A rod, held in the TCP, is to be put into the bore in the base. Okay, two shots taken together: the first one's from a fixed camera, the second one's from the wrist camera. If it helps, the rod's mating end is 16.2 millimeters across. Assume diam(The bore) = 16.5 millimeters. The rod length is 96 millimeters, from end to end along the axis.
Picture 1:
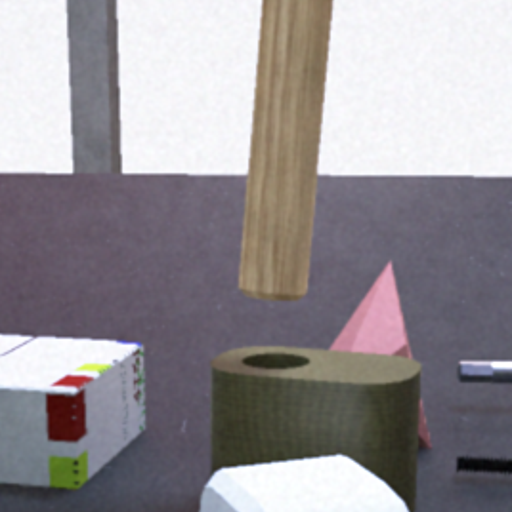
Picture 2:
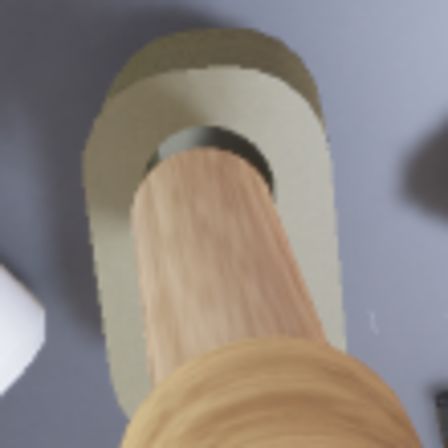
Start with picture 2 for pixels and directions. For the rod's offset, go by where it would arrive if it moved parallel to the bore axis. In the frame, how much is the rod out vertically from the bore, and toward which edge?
1 mm, toward the top edge

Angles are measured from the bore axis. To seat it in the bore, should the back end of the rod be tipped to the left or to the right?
left

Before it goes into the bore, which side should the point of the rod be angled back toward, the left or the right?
It should be angled back toward the right.

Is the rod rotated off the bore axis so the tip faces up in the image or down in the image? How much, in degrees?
3° up
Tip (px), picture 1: [271, 297]
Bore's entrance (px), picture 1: [275, 360]
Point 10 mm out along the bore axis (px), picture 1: [275, 320]
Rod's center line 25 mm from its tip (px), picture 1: [281, 190]
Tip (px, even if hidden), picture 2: [202, 215]
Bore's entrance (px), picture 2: [208, 193]
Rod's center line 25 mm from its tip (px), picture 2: [219, 283]
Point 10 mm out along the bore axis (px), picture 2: [206, 212]
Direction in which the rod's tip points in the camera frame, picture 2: [-0.11, -0.44, 0.89]
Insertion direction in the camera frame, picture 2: [-0.01, -0.40, 0.92]
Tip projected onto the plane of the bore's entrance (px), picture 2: [206, 185]
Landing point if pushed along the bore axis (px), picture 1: [271, 360]
